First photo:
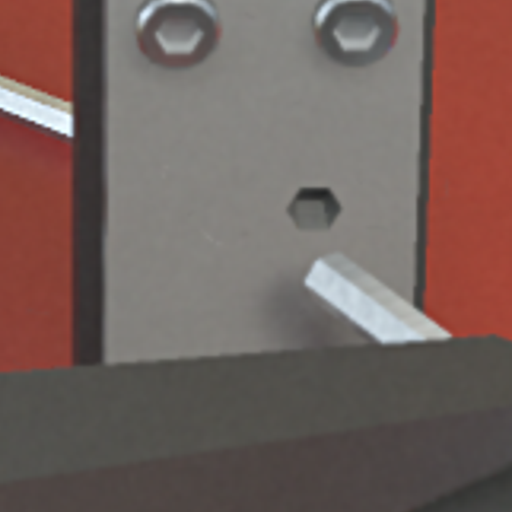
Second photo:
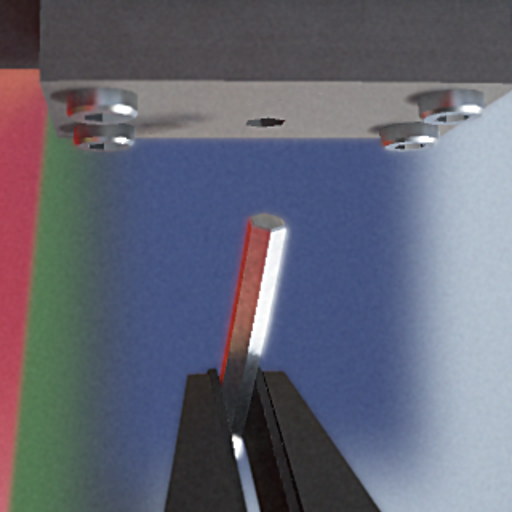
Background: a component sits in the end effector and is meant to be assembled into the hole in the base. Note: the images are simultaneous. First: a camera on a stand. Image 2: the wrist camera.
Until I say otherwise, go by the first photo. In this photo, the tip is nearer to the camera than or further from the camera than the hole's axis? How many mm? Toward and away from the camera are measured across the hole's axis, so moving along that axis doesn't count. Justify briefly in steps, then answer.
The first photo: tip at (323, 274), hole at (314, 209)
The second photo: tip at (267, 220), hole at (265, 122)
Let g be the gap along the axis, d the offset away from the first photo's camera, and s the offset to the right in the first photo
s ≈ -0.1 mm
In the first photo it looks 5.2 mm out along the axis: 0.49 g + 0.87 d = 5.2
In the second photo it looks 10.2 mm out along the axis: 0.98 g + 0.22 s = 10.2
Solving: g = 10.4 mm, d = 0.1 mm
Answer: Further, 0.1 mm
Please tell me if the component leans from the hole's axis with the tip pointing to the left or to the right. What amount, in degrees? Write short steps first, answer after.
Tip at (323, 274)
10 mm back along its center line: (404, 335)
If it were straight, that would be at (334, 339)
The difference has a component of 70.3 px to the right
At about 12.96 px/mm, that's 70.3 / 12.96 = 5.4 mm
Its rear end leans asin(5.4 / 10) = 33° that way, so its tip points to the left
Answer: Left, 33°
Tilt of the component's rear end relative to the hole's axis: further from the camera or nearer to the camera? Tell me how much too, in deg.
Further, 12°
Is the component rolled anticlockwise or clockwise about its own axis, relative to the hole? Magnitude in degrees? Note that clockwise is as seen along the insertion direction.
Clockwise, 5°
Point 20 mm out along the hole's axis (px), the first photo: (334, 335)
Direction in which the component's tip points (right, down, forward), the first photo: [-0.62, -0.41, 0.67]
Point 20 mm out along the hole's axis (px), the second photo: (268, 312)
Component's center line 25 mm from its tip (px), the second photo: (230, 407)
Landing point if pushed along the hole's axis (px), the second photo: (265, 122)
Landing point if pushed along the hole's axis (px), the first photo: (313, 209)
